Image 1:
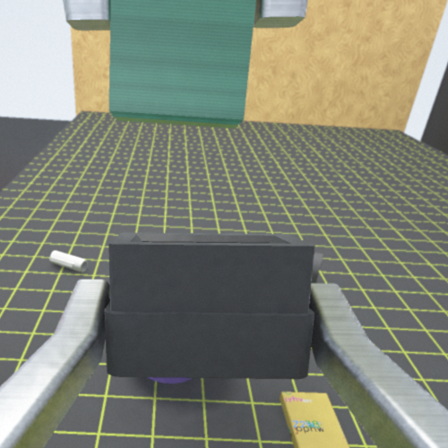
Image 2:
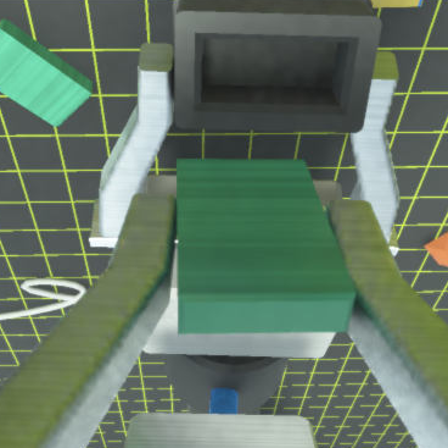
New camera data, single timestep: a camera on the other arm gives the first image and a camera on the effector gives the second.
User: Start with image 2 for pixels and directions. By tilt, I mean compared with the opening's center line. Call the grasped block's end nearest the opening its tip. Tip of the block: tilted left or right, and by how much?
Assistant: Left by 3°
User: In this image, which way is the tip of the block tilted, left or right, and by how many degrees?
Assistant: Left, 3 degrees
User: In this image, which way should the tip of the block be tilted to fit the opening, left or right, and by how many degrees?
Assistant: Right, 3 degrees
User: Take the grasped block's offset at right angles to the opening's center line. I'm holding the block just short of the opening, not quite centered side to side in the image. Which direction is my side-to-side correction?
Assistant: Rightward.
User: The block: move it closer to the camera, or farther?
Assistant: Closer
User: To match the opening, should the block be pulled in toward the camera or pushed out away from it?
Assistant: Pulled in
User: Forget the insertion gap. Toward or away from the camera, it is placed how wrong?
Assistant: Too far away from the camera
